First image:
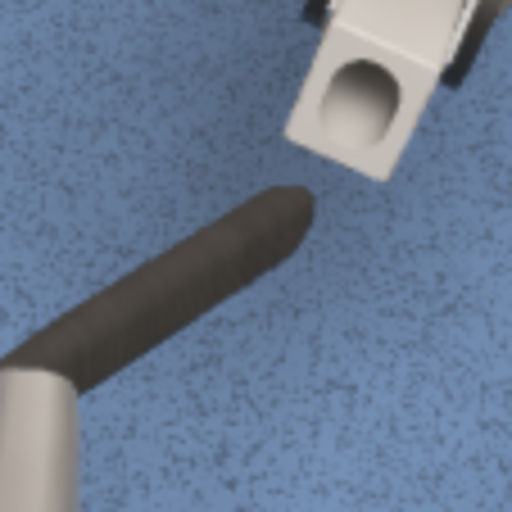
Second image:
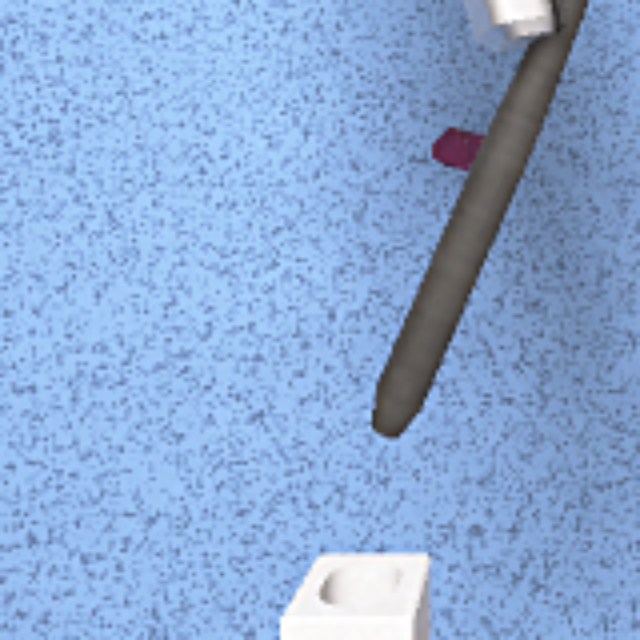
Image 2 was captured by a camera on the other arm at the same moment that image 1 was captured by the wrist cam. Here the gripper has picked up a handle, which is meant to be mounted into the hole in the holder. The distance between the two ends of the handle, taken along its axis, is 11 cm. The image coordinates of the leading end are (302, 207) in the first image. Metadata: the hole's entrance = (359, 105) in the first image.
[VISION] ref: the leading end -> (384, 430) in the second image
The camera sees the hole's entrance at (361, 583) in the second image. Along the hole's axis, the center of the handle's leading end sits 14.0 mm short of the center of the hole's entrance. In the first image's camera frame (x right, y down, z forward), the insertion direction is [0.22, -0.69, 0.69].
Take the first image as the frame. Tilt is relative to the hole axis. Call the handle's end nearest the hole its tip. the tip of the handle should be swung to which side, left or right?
left
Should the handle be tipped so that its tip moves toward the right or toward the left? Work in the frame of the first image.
Its tip should move toward the left.
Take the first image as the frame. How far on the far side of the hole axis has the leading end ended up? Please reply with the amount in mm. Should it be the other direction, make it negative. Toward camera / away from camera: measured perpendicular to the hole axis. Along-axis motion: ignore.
4.9
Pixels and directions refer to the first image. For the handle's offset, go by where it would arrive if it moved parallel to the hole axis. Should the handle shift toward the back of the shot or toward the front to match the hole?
Toward the front
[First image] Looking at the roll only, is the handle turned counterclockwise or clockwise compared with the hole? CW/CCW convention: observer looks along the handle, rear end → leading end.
counterclockwise
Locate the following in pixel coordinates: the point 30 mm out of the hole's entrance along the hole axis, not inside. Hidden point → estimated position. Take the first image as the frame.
(295, 268)
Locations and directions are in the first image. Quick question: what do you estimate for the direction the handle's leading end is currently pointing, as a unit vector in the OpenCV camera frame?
[0.57, -0.49, 0.66]
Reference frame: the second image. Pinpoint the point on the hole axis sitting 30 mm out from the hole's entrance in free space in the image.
(365, 287)
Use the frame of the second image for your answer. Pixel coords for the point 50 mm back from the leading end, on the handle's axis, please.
(563, 15)
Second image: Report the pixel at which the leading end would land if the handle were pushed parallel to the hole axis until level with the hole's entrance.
(382, 563)
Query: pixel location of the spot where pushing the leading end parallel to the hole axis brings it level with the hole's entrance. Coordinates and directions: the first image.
(331, 135)
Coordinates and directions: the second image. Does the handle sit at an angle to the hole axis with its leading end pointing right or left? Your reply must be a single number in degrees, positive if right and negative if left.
-23
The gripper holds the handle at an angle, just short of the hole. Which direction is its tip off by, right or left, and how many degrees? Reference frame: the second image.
Left, 23 degrees
